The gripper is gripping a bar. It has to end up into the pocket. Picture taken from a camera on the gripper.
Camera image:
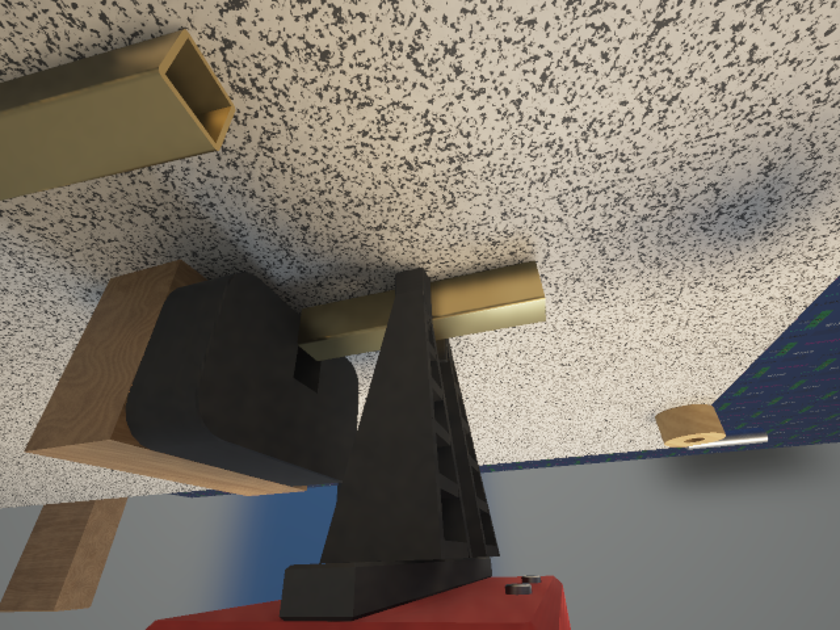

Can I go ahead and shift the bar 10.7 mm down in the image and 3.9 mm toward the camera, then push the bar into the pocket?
No. Tilt the bar's back end 2° toward the camera, pivoting on its leading end. Then make that move, and slide it straight in.
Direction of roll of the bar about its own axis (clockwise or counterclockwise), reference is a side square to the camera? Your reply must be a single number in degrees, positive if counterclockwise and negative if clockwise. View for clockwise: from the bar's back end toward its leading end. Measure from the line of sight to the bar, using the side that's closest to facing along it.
-33
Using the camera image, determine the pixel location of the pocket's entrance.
(308, 365)
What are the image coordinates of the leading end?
(310, 335)
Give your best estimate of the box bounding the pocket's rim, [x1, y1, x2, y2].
[293, 336, 321, 393]
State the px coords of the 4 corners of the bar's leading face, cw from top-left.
(302, 307), (322, 327), (318, 362), (297, 344)
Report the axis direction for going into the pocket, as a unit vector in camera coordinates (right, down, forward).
[-0.95, 0.19, 0.24]
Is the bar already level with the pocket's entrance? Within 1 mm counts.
yes
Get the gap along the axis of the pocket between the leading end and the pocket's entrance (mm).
0.5 mm
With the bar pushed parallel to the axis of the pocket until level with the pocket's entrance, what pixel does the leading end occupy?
(309, 335)
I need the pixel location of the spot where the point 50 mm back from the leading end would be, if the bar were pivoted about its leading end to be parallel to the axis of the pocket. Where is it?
(443, 309)
